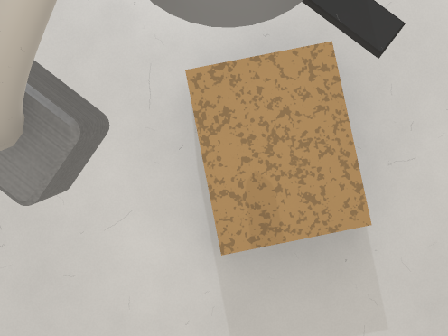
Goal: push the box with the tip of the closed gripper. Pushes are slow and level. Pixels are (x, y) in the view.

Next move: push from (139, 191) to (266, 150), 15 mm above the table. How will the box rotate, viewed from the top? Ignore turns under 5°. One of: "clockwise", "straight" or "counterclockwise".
straight
